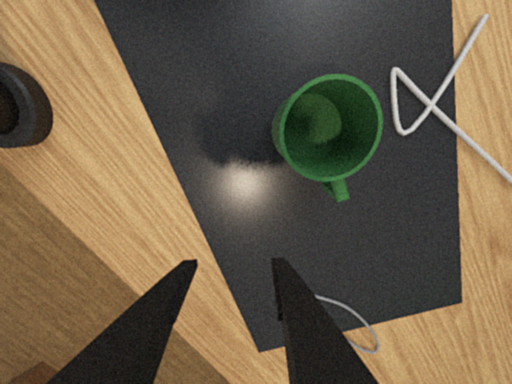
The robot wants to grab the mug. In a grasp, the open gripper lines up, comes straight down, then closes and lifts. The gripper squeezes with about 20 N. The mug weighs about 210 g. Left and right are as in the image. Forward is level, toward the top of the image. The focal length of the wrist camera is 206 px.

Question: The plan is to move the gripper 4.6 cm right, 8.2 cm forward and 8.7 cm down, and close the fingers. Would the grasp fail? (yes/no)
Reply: no

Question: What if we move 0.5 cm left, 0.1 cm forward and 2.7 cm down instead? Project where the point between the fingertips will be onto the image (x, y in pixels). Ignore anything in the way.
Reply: (231, 239)

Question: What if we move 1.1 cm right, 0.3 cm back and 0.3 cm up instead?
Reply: (251, 267)
